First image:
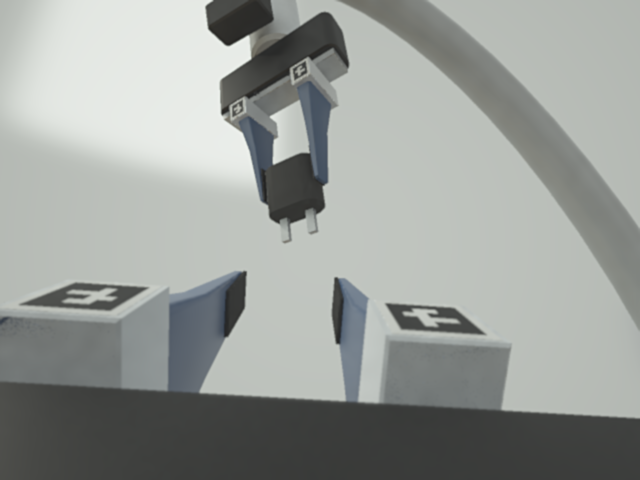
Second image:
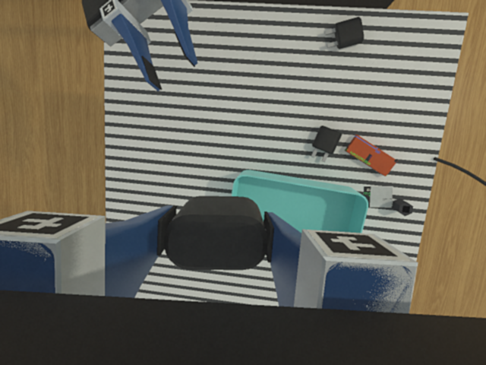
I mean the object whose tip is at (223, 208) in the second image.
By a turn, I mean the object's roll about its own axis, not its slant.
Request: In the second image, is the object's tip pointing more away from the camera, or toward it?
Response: Away

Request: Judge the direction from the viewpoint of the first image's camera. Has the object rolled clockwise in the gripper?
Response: Yes
